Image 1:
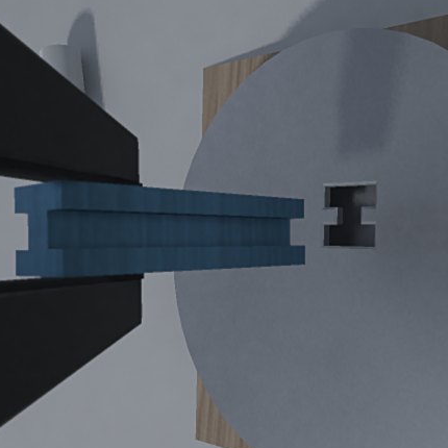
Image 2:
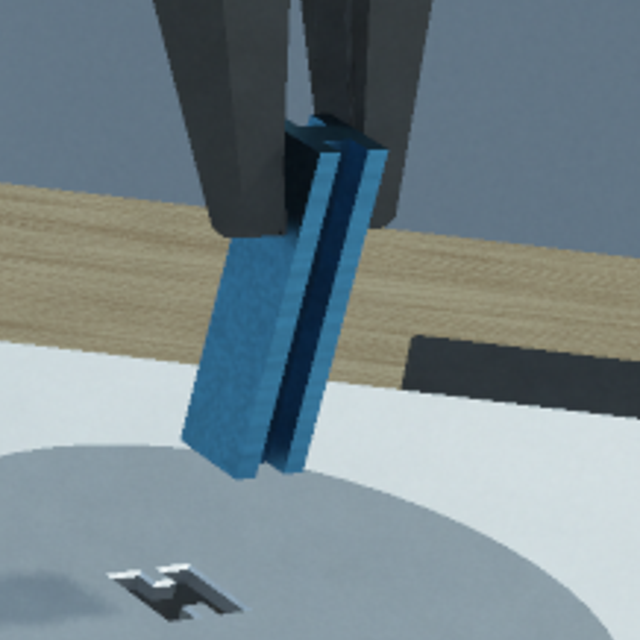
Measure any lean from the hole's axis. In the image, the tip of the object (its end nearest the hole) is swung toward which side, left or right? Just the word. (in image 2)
left

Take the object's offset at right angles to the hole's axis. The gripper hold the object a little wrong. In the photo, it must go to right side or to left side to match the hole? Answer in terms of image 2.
Left side

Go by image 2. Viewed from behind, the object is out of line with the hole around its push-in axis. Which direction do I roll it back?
Clockwise

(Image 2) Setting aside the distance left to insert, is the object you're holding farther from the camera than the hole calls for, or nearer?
Farther

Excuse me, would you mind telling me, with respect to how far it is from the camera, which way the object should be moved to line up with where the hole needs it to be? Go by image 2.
Nearer the camera

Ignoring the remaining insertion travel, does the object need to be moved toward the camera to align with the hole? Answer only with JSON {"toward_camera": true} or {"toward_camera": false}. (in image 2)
{"toward_camera": true}
